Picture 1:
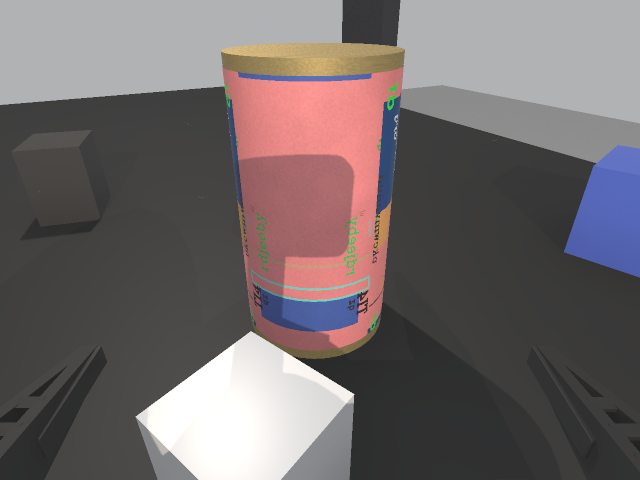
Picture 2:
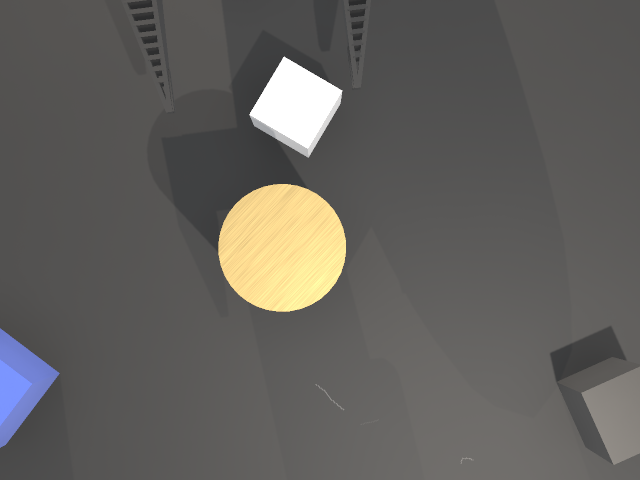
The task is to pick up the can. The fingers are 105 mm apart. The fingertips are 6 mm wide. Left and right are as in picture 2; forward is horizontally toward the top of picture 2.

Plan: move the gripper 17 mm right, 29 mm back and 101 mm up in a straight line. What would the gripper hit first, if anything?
Nothing
